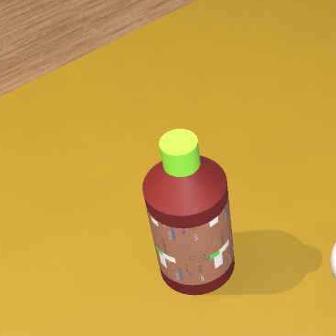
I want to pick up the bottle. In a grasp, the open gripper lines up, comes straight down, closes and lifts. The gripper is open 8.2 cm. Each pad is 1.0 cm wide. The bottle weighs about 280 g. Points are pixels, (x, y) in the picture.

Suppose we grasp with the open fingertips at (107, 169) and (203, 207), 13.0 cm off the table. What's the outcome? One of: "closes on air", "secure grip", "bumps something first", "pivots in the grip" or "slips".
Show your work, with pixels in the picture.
Way in: clear.
Between the pads: nothing. They close 1.4 cm to the side of it.
Answer: closes on air
